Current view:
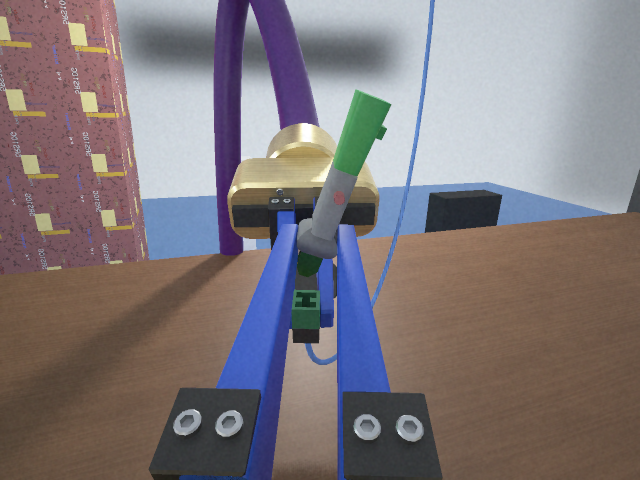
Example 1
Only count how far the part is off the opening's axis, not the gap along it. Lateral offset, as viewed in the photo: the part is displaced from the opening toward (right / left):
Left
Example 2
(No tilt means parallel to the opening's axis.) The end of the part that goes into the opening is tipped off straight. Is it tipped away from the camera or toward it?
toward
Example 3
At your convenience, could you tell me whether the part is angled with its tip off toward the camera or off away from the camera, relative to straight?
Toward
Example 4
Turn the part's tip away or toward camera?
away
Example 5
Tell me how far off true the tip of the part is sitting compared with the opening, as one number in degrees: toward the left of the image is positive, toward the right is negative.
20°
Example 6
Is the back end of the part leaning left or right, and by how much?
Right, 20°
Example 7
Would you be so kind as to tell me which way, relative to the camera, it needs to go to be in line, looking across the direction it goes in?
Away from the camera
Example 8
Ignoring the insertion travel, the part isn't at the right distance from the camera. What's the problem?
It's too close to the camera.
